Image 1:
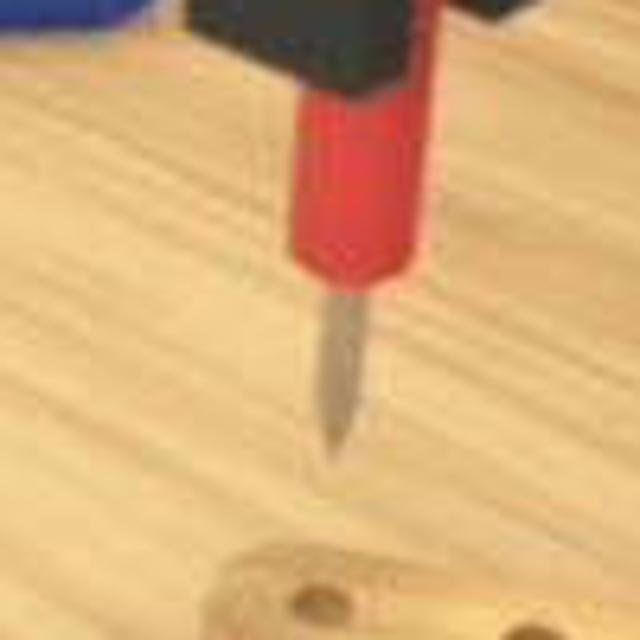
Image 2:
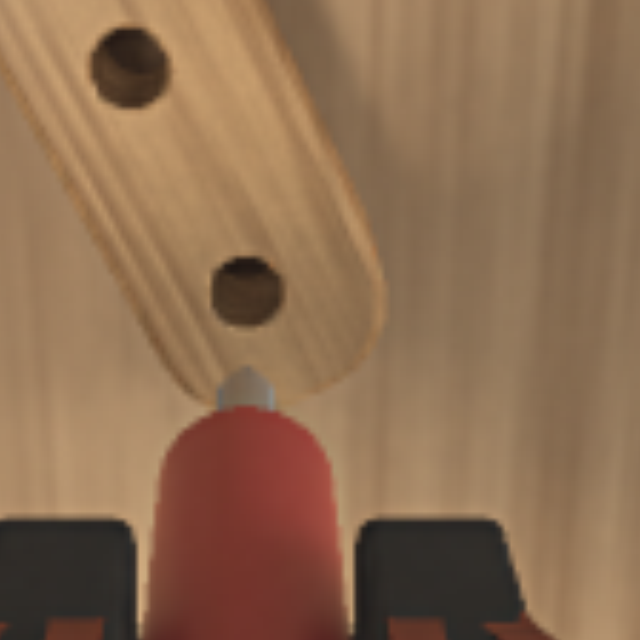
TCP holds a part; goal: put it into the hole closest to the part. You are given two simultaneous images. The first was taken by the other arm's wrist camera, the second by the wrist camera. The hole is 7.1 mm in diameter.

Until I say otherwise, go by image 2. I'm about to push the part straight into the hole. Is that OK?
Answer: Yes. It's lined up and straight, so guide it straight in.
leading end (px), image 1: x=331, y=458
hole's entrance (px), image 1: x=323, y=601
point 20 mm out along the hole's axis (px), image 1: x=337, y=450
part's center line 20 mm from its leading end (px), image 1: x=346, y=296
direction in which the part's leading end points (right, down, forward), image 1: [-0.05, 0.85, 0.53]
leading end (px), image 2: x=245, y=369
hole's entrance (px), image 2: x=245, y=294
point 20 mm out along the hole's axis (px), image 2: x=245, y=366
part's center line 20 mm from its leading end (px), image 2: x=245, y=460
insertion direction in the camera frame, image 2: [0.00, -0.51, 0.86]
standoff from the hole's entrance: 18.7 mm
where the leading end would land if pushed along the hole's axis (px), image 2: x=245, y=301
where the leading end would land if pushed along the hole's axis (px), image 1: x=318, y=598
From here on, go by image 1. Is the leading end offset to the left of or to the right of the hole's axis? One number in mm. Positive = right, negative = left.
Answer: -0.6
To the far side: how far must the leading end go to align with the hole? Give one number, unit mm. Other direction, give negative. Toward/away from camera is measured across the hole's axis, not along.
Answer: -0.4
